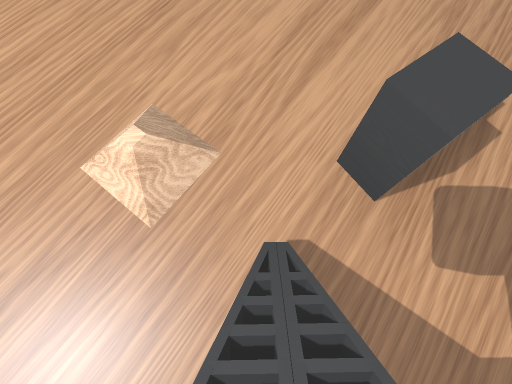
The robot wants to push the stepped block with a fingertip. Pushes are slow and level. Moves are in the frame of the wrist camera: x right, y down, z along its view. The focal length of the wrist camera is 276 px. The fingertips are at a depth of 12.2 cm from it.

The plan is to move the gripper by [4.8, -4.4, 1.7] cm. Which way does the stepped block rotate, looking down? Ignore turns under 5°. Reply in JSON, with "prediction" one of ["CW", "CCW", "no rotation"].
{"prediction": "no rotation"}
